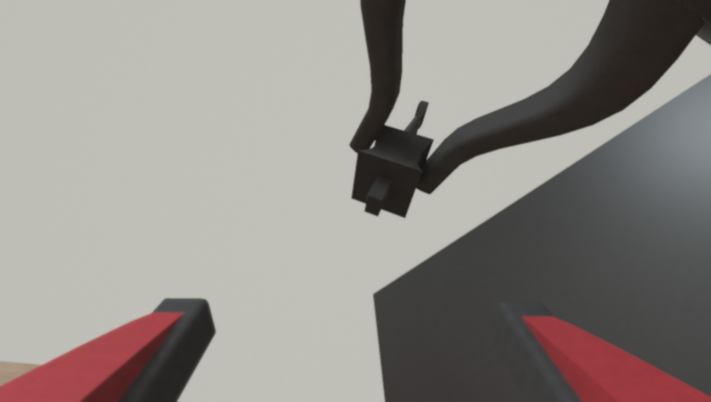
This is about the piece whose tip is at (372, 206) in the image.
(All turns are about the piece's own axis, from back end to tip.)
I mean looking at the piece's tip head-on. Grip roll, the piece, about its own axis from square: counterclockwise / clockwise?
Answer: Counterclockwise

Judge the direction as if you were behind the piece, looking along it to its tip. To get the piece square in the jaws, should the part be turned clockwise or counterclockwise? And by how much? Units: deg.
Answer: 18° counterclockwise
